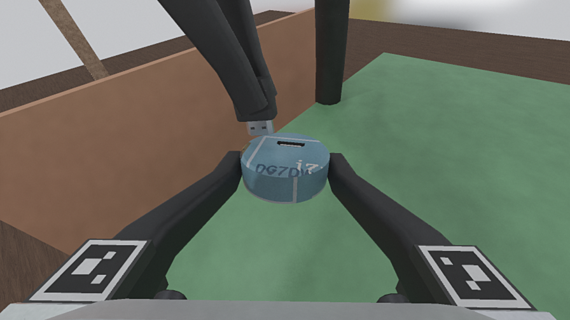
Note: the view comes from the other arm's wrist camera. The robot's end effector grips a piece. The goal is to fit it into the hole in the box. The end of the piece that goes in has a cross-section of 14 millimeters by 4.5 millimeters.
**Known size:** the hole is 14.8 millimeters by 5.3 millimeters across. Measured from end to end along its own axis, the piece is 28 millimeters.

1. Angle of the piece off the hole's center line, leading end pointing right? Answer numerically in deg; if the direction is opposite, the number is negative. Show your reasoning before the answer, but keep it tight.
Leading end at (261, 133)
10 mm back along its center line: (257, 115)
If it were straight, that would be at (260, 115)
The difference has a component of 2.7 px left
At about 1.97 px/mm, that's 2.7 / 1.97 = 1.4 mm
Its back end leans asin(1.4 / 10) = 8° that way, so its leading end points right
=> 8
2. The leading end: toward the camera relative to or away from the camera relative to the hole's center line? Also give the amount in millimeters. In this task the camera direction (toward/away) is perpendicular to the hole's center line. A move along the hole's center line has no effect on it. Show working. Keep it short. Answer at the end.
Leading end at (261, 133), hole at (290, 144)
Gap along the axis ≈ 4.0 mm
Pushed straight in, it lands at (261, 140)
Its miss has a component of 4.0 px away from the camera
Scale that way ≈ 0.83 px/mm
Offset = 4.0 / 0.83 = 4.8 mm
=> 4.8 mm away
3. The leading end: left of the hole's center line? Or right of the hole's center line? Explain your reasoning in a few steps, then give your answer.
Leading end at (261, 133), hole at (290, 144)
Gap along the axis ≈ 4.0 mm
Pushed straight in, it lands at (261, 140)
Its miss has a component of 29.2 px left
Scale that way ≈ 1.87 px/mm
Offset = 29.2 / 1.87 = 15.6 mm
=> left
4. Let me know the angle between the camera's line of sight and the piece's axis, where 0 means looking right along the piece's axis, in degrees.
68
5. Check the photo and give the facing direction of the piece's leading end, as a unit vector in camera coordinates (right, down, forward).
[0.13, 0.87, 0.48]
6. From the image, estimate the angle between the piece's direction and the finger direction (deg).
15
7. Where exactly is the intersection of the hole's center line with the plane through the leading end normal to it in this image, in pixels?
(290, 137)
